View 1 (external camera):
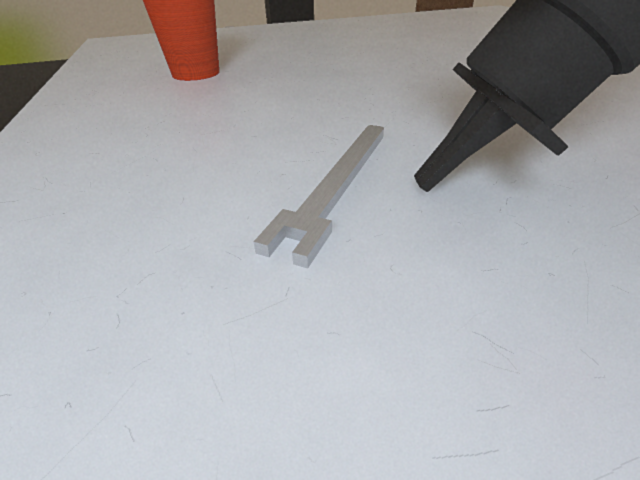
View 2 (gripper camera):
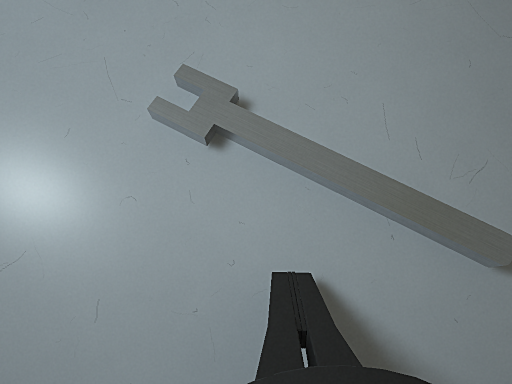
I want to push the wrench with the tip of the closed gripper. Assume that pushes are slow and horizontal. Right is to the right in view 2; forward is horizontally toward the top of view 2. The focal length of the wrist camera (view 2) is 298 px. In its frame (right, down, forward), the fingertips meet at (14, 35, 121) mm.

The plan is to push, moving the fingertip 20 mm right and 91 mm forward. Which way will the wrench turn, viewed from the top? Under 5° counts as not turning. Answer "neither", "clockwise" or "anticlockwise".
anticlockwise

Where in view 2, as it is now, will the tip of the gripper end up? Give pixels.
(322, 92)
